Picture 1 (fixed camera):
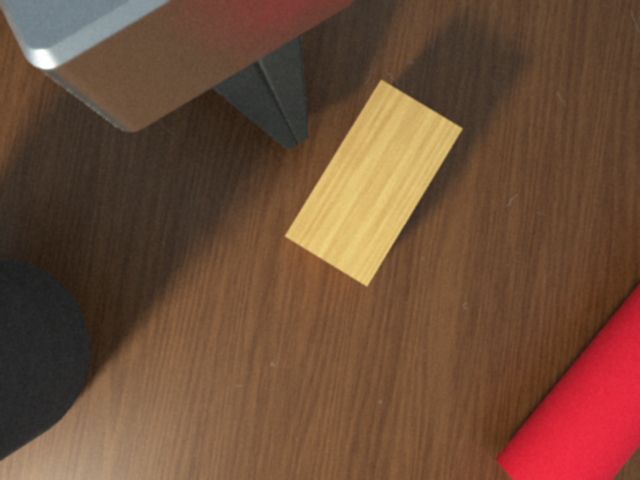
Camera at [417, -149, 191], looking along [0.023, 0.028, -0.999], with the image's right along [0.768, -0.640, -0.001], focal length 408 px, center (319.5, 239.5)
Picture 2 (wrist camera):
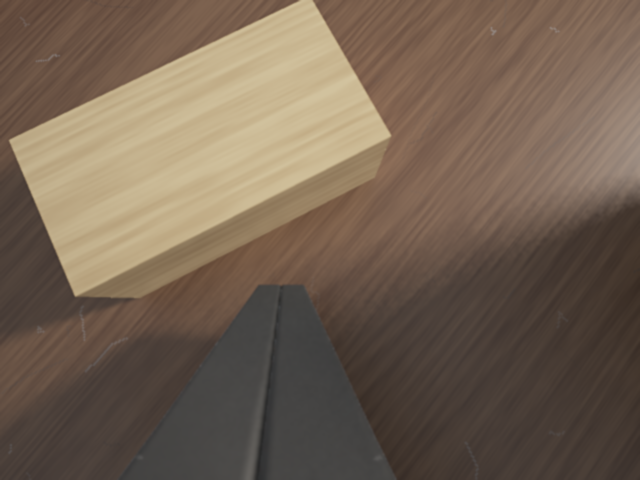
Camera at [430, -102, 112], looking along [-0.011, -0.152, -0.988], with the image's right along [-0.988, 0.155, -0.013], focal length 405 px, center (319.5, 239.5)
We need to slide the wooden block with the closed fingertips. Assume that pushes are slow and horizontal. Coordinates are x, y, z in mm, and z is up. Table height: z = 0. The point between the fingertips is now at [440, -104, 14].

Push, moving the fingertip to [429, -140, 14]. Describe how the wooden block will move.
It slides, and turns counterclockwise by about 25° (seen from above).

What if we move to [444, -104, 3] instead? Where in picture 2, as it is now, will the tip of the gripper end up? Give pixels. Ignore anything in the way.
[272, 303]

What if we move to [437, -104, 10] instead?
[296, 298]

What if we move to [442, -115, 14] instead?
[268, 257]

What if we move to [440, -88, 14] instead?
[293, 368]
